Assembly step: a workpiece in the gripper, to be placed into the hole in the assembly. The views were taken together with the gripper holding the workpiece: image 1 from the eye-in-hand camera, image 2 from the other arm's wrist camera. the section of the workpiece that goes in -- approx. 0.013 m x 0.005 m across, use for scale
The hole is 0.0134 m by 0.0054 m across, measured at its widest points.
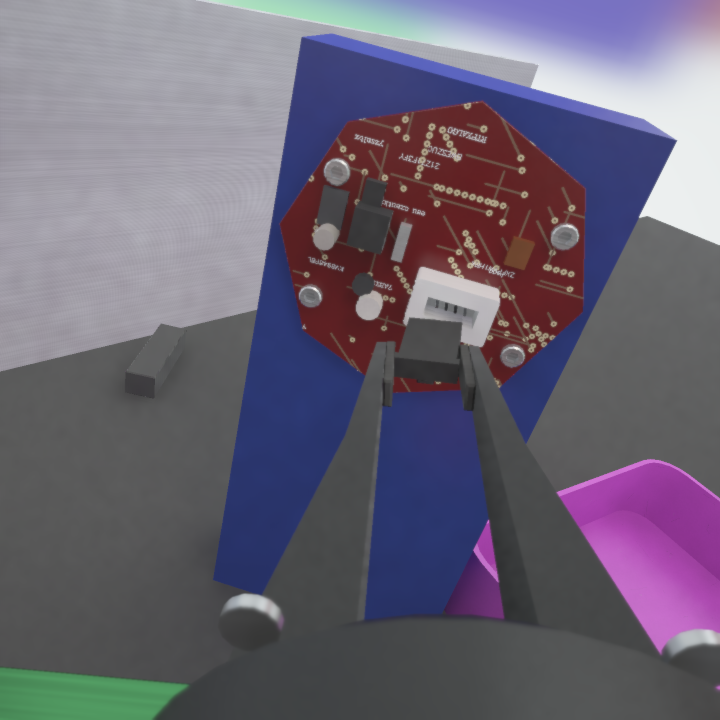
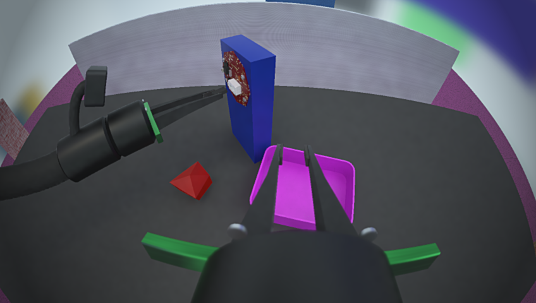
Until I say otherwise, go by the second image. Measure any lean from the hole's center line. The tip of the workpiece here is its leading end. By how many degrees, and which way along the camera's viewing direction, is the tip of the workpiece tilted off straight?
5° toward the camera
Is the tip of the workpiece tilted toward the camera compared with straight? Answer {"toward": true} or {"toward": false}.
{"toward": true}
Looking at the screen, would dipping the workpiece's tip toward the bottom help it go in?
Yes
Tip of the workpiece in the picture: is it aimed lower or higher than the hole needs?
higher
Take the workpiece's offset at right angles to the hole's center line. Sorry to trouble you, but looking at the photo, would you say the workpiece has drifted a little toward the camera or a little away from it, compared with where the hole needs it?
away
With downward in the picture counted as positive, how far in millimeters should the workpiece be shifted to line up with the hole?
+0.8 mm
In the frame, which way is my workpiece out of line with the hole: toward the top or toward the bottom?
top
